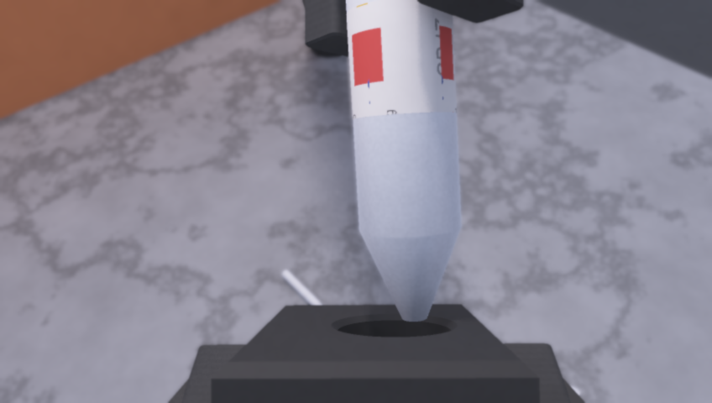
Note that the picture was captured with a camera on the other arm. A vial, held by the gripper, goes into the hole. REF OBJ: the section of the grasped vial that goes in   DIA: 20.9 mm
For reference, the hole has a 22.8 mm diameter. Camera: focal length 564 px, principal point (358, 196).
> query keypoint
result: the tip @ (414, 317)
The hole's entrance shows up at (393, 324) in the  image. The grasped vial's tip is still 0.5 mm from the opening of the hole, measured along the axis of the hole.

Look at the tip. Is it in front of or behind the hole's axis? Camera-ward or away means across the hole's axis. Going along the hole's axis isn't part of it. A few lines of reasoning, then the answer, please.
Tip at (414, 317), hole at (393, 324)
Gap along the axis ≈ 0.5 mm
Pushed straight in, it lands at (414, 320)
Its miss has a component of 4.1 px away from the viewer
Scale that way ≈ 0.89 px/mm
Offset = 4.1 / 0.89 = 4.6 mm
=> behind
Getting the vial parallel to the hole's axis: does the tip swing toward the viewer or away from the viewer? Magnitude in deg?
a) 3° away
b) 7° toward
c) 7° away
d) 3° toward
b
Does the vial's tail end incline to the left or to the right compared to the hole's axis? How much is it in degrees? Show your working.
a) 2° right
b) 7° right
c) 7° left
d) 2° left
Tip at (414, 317)
50 mm back along its center line: (402, 74)
If it were straight, that would be at (411, 79)
The difference has a component of 9.2 px to the left
At about 4.87 px/mm, that's 9.2 / 4.87 = 1.9 mm
Its tail end leans asin(1.9 / 50) = 2° that way, so its tip points to the right
=> d
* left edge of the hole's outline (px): (337, 323)
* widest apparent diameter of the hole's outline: 114 px
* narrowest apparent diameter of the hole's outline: 21 px
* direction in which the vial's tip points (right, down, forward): [0.06, 1.00, 0.08]
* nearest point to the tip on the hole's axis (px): (393, 321)
